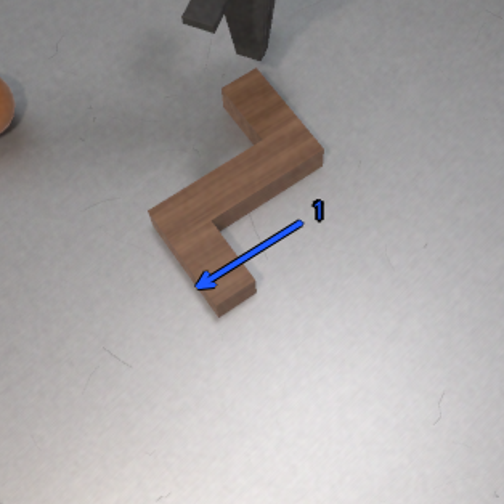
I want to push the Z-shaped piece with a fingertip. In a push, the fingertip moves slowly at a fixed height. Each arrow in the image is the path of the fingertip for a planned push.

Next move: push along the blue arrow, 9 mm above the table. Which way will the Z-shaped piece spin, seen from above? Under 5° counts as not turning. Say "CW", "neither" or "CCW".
CW
